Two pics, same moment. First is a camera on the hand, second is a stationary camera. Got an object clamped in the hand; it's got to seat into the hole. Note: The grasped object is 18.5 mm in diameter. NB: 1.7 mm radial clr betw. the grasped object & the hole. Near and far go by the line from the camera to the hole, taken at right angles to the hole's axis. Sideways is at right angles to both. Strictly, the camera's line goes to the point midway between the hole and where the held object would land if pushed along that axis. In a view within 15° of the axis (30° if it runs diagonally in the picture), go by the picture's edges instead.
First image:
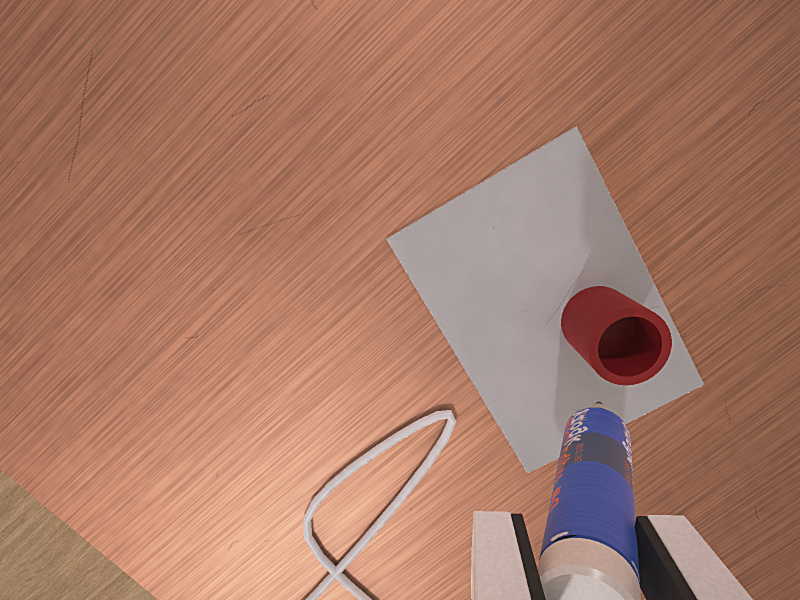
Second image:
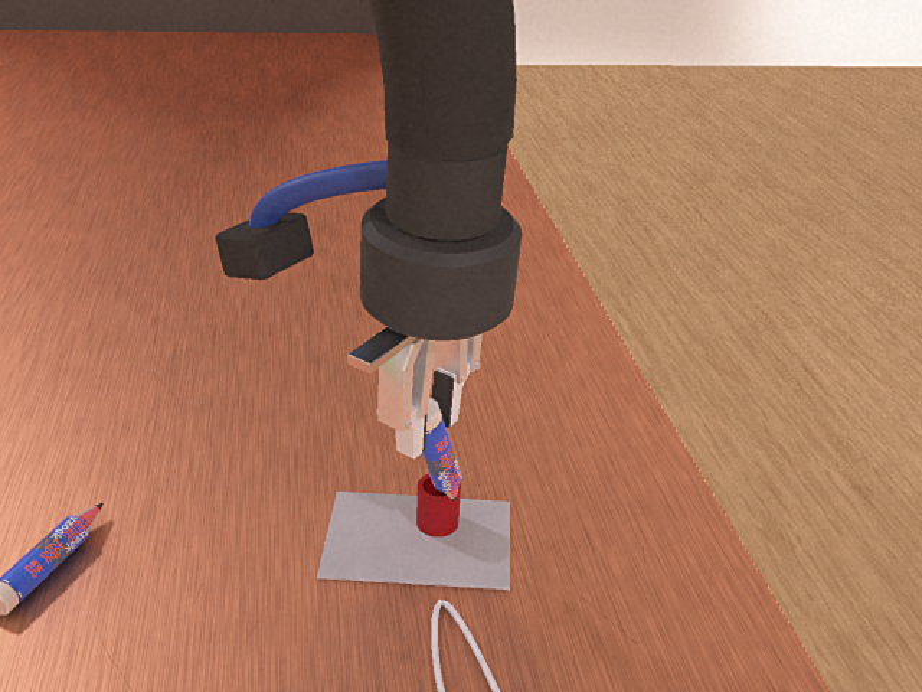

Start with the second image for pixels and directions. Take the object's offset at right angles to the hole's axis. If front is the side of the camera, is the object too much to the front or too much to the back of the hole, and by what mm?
Too much to the front, 19.1 mm.

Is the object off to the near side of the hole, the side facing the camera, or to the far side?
near

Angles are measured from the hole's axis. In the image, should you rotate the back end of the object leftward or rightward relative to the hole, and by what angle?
Rightward, 13°

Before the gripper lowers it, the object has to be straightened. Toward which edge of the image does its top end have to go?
Right

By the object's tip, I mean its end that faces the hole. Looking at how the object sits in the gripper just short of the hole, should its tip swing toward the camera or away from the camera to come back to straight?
Its tip should swing 18° toward the camera.

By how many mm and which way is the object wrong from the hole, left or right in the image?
10.5 mm right
